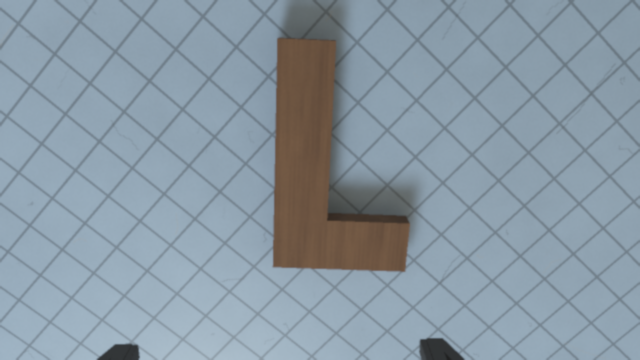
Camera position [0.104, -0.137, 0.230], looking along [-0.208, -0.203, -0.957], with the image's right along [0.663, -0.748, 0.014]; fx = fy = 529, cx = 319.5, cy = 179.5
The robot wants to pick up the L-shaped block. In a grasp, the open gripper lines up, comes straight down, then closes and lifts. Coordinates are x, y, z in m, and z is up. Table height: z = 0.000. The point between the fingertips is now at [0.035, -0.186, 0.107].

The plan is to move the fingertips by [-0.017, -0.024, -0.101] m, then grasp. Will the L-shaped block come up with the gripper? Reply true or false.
false
